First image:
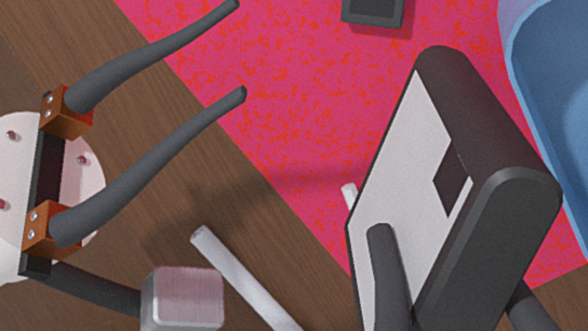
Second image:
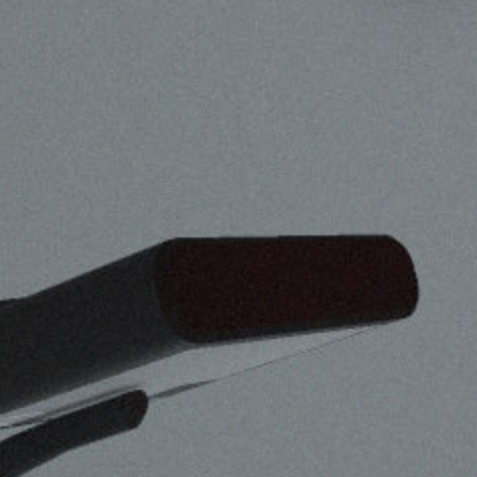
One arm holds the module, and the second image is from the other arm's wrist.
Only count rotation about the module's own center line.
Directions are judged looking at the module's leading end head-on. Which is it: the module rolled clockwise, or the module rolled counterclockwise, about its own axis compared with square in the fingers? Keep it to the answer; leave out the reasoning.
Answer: Counterclockwise
